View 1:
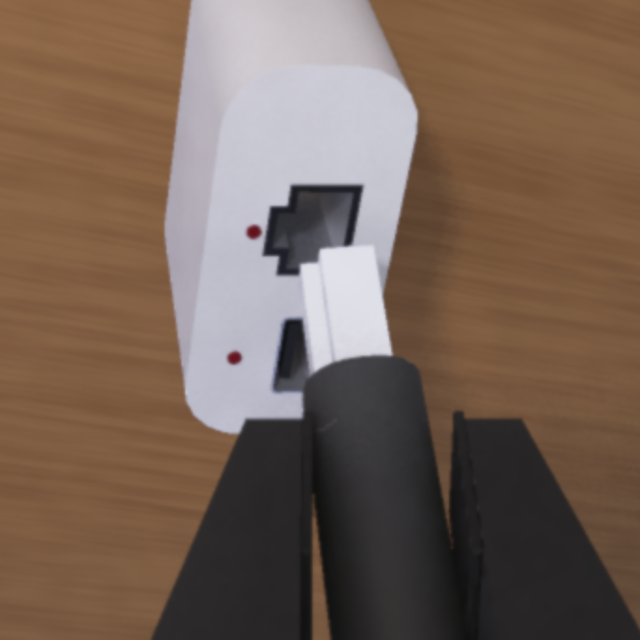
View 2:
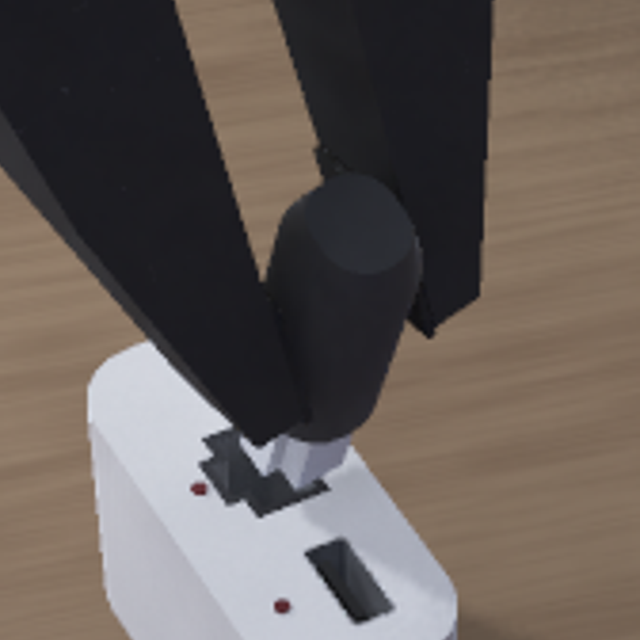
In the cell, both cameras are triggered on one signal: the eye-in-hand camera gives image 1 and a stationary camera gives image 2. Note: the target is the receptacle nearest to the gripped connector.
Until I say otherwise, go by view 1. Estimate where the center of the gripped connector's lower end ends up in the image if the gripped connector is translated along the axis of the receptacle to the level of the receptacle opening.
[335, 243]
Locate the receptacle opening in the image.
[319, 230]
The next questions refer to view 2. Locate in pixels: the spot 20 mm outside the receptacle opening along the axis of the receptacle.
[259, 341]
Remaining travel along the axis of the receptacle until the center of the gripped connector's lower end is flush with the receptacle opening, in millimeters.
5.0 mm
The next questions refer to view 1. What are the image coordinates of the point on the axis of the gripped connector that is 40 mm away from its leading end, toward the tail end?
[394, 610]
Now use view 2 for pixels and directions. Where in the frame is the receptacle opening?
[265, 464]
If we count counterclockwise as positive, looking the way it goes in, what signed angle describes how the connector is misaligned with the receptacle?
8°
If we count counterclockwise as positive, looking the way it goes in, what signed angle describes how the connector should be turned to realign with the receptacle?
-8°
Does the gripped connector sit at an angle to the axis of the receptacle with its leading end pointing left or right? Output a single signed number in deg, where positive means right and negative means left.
-9
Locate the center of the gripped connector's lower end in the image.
[290, 438]
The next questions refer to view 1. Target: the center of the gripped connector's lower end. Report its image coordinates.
[342, 269]
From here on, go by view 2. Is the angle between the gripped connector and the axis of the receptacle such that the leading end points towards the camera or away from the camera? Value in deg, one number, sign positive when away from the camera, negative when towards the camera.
+19
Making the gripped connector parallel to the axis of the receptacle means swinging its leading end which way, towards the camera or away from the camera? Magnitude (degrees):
Towards, 19°
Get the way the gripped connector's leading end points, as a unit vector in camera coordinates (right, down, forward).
[-0.25, 0.33, 0.91]
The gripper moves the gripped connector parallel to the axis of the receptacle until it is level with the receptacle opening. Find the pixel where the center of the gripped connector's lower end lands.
[292, 468]
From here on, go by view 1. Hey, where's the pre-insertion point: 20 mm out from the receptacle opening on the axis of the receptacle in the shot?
[351, 341]
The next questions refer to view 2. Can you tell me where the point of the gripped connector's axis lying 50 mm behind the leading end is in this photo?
[356, 233]
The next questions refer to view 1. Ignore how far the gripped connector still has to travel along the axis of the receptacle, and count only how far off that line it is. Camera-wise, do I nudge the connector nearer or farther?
nearer
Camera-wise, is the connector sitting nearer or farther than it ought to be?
farther
